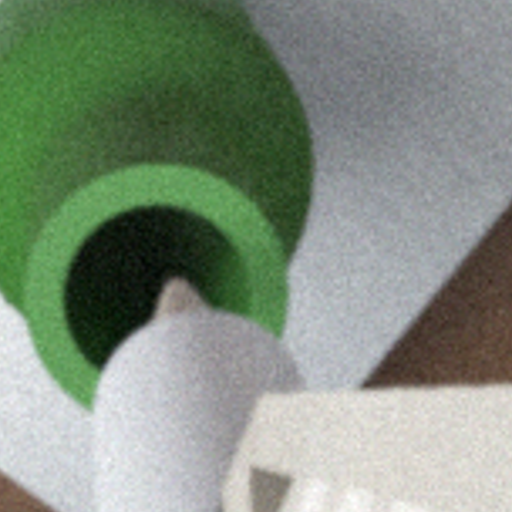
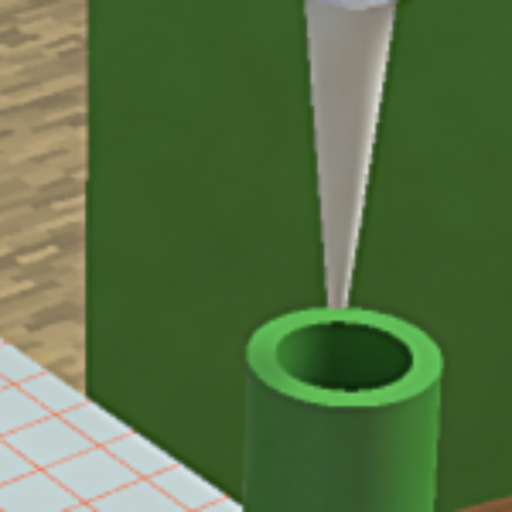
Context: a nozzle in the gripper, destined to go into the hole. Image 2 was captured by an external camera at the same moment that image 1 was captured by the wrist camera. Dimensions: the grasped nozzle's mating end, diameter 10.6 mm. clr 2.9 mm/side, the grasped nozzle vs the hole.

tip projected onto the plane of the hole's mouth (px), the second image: (334, 366)
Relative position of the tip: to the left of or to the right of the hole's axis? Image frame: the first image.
right
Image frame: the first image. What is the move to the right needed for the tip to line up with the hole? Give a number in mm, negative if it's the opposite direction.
-1.4
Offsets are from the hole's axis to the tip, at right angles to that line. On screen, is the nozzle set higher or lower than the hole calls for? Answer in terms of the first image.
higher
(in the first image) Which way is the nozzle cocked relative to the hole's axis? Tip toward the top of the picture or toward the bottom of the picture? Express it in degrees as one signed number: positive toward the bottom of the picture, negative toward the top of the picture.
0
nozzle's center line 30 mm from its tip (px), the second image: (347, 72)
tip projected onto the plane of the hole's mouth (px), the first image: (173, 272)
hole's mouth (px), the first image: (156, 298)
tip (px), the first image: (177, 291)
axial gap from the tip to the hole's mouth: 8.3 mm
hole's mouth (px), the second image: (344, 355)
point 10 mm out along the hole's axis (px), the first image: (160, 323)
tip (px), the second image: (337, 304)
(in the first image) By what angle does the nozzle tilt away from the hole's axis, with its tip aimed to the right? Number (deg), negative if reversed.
0
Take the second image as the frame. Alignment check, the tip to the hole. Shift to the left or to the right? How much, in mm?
right, 1.1 mm
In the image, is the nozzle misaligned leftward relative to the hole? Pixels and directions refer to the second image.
Yes
